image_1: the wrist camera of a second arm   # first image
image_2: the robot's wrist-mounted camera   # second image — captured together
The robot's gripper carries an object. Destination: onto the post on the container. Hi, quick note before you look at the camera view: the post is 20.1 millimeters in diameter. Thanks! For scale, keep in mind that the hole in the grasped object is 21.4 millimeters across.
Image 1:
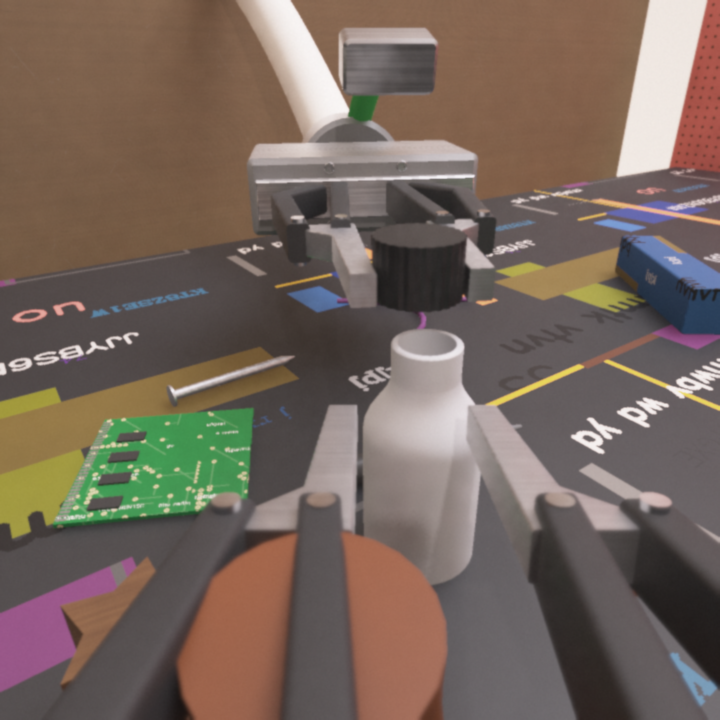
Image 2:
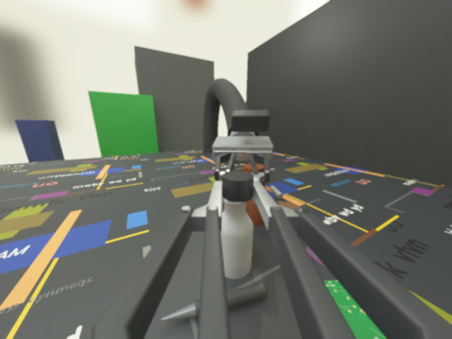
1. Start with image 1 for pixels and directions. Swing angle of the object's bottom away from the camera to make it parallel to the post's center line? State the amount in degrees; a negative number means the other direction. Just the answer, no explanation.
0
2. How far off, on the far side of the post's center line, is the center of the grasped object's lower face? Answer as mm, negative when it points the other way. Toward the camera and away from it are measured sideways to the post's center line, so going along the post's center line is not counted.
11.3
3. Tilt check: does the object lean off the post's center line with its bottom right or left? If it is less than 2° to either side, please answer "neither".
neither
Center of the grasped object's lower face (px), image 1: (416, 295)
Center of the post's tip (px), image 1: (427, 342)
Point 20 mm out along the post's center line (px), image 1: (430, 274)
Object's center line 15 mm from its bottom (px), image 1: (418, 244)
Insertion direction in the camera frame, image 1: [0.01, 0.89, 0.45]
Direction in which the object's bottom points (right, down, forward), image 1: [0.01, 0.89, 0.45]
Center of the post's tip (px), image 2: (235, 199)
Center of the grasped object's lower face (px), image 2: (237, 195)
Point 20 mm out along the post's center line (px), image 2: (235, 179)
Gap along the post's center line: 9.7 mm
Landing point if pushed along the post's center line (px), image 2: (237, 205)
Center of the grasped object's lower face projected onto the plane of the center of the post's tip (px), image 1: (415, 326)
